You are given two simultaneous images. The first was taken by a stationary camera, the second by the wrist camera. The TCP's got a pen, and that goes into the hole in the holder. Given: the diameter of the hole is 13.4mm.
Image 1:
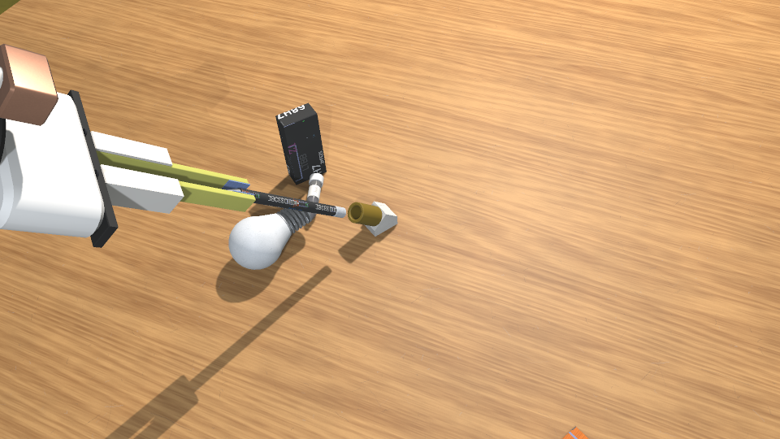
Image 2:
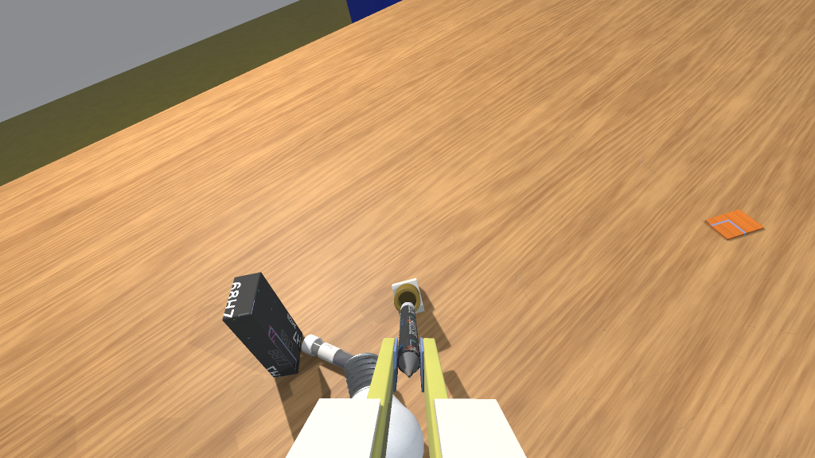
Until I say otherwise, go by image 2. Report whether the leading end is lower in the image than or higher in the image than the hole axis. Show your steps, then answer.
Leading end at (407, 308), hole at (407, 301)
Gap along the axis ≈ 14.6 mm
Pushed straight in, it lands at (407, 305)
Its miss has a component of 3.9 px toward the bottom of the picture
Scale that way ≈ 1.36 px/mm
Offset = 3.9 / 1.36 = 2.9 mm
Final answer: Lower
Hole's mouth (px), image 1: (355, 212)
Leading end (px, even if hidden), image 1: (343, 212)
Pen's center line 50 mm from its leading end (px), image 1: (304, 205)
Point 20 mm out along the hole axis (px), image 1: (340, 209)
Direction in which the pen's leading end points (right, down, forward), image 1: [0.61, 0.11, 0.79]
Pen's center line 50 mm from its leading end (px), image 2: (408, 323)
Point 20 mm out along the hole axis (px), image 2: (407, 305)
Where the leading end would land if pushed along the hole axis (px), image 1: (353, 214)
